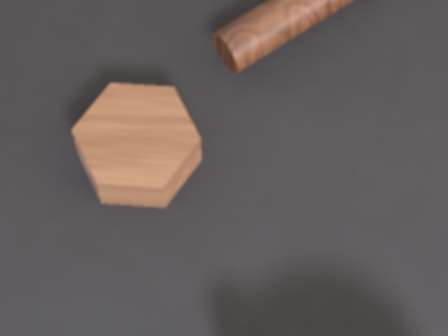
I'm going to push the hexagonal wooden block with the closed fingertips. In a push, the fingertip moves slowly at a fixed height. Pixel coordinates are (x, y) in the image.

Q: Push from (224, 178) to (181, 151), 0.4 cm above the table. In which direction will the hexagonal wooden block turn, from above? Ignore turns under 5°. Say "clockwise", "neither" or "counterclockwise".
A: counterclockwise
